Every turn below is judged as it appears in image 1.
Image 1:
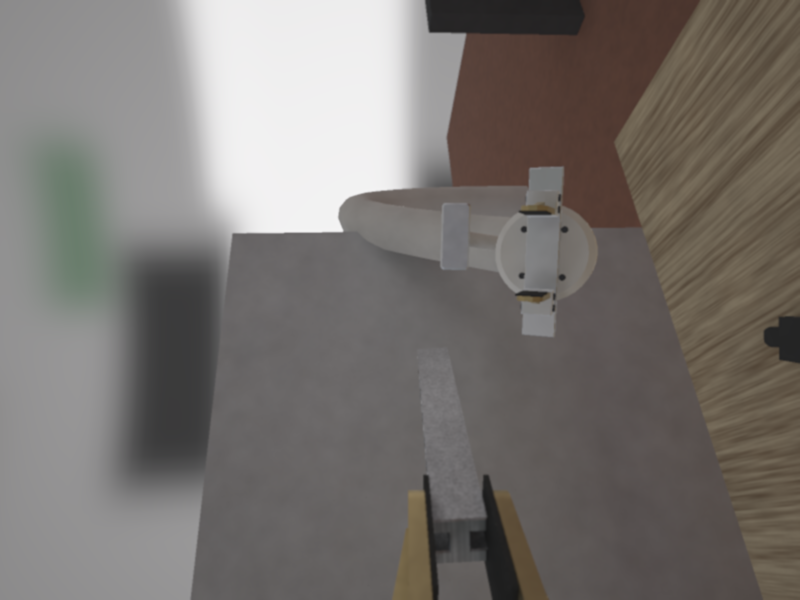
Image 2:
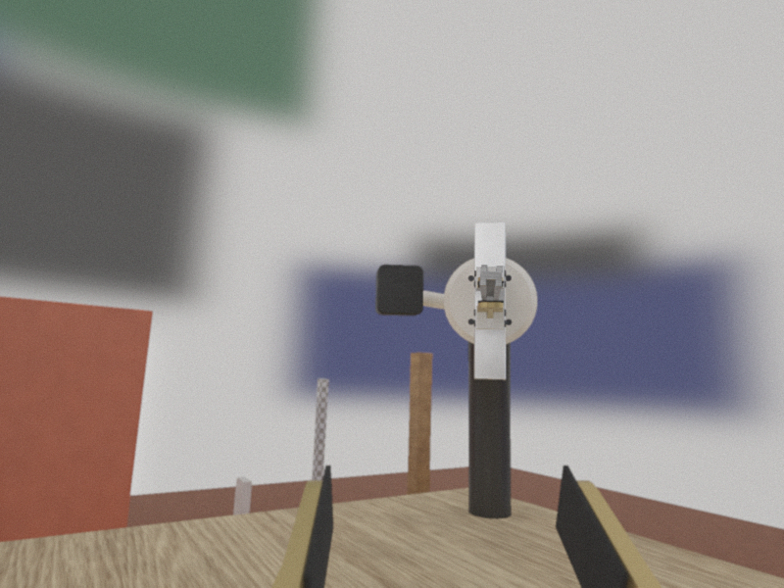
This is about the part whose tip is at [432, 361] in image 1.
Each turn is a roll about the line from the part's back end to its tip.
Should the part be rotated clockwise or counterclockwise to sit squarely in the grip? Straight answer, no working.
Clockwise
